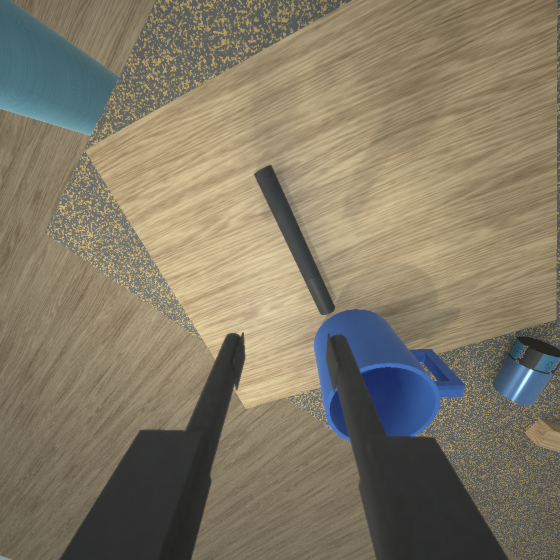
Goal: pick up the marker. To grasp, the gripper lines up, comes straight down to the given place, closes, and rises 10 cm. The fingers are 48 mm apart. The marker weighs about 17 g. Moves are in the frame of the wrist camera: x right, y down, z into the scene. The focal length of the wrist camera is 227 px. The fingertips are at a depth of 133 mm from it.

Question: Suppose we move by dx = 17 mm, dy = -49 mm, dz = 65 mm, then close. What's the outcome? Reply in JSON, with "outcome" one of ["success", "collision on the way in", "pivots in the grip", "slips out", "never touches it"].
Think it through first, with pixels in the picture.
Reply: Open fingertips: [276, 268] and [331, 268]
Their height above the table: 20 mm
Way in: clear.
Between the pads: nothing. They close 4 mm short of it.
Answer: {"outcome": "never touches it"}

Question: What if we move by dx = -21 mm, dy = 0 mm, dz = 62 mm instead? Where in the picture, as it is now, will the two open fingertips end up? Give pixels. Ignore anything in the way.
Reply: [231, 324] and [287, 325]

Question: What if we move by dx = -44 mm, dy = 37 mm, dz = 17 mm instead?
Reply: [182, 394] and [254, 395]
